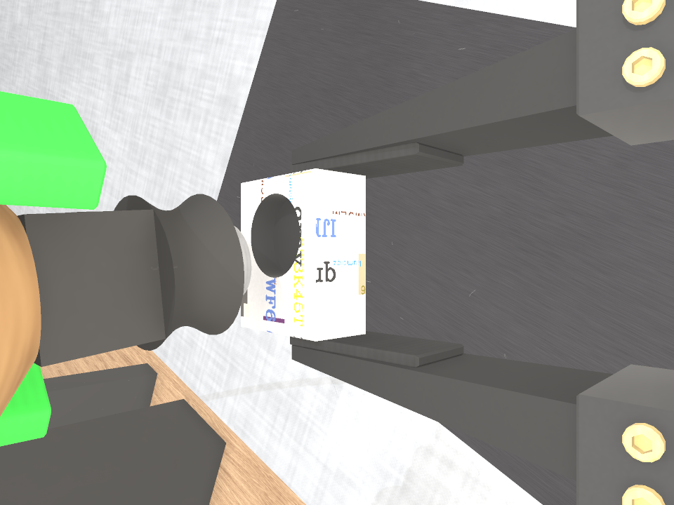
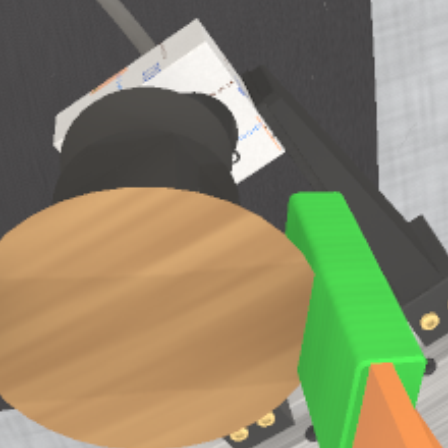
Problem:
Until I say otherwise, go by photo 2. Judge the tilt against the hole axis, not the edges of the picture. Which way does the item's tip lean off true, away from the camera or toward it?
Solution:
Toward

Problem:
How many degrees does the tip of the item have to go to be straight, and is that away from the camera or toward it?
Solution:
4.9°, away from the camera

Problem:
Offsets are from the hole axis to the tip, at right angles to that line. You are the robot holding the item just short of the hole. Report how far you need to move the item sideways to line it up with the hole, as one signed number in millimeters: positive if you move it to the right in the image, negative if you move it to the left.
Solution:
+8.8 mm

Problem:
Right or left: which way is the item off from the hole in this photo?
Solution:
It's off to the left.

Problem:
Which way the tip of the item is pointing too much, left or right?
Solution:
It points too much to the right.

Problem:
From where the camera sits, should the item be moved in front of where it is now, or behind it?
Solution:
behind

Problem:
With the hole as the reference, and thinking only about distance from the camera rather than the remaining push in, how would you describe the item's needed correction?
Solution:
Further from the camera

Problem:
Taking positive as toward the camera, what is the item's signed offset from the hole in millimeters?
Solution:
+3.8 mm
